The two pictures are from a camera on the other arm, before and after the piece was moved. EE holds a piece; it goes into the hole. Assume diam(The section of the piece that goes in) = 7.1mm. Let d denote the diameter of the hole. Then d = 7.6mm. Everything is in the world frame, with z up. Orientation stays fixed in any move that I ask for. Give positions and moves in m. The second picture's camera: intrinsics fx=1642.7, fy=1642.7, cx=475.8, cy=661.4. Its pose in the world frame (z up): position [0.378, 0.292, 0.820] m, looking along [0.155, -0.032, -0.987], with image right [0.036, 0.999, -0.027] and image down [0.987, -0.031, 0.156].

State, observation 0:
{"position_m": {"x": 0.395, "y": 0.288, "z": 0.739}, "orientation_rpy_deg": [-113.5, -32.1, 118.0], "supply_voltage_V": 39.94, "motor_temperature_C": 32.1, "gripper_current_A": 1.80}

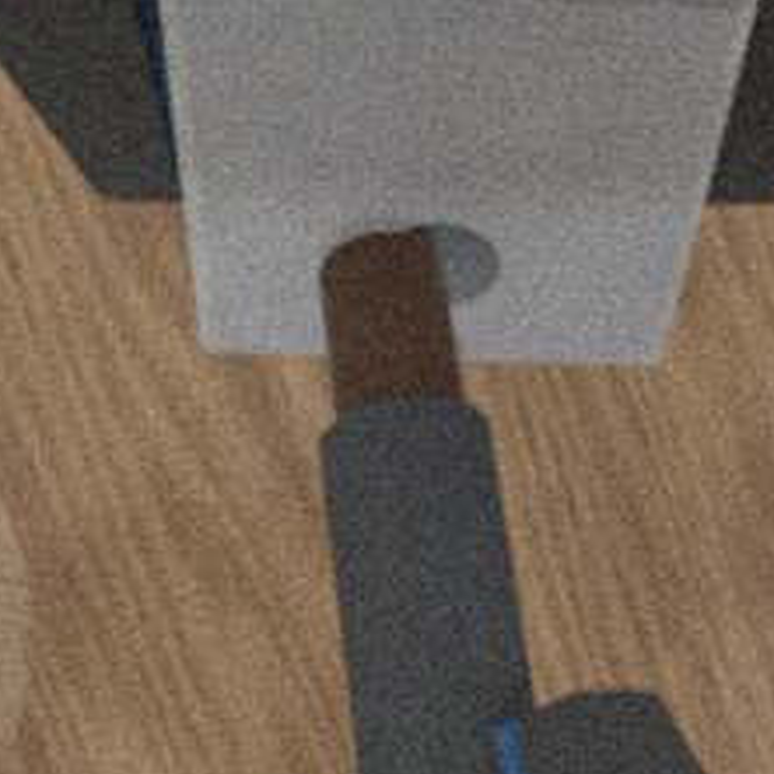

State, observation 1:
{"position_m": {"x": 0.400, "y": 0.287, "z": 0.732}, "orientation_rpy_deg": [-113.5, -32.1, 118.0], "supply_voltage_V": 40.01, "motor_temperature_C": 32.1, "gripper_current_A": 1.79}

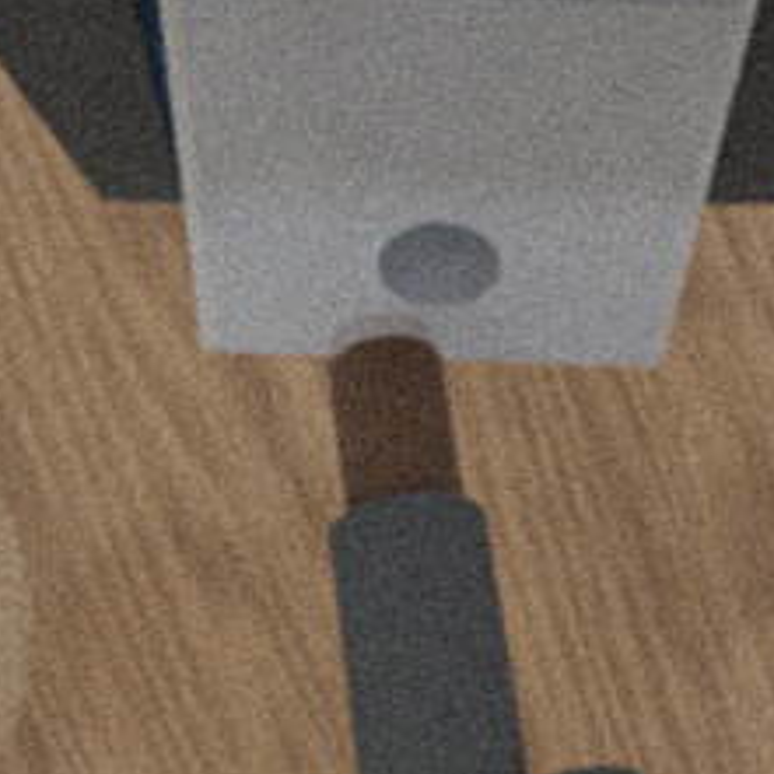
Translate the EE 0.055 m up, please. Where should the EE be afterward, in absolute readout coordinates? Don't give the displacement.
{"x": 0.400, "y": 0.287, "z": 0.787}
